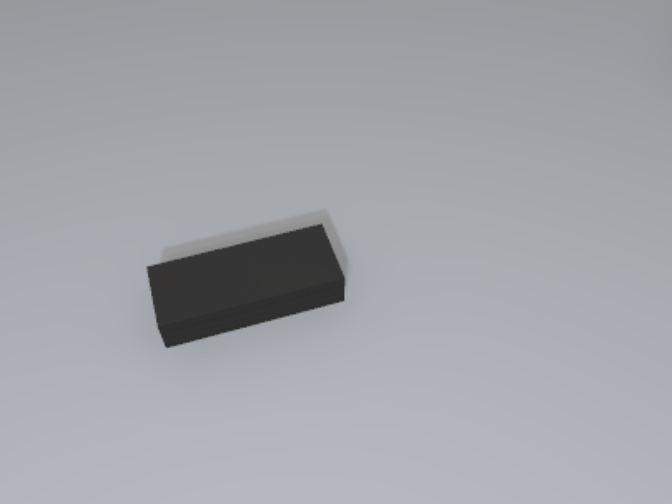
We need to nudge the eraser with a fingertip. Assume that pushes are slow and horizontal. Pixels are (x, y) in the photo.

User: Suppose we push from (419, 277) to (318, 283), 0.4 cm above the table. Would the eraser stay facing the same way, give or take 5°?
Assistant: Yes
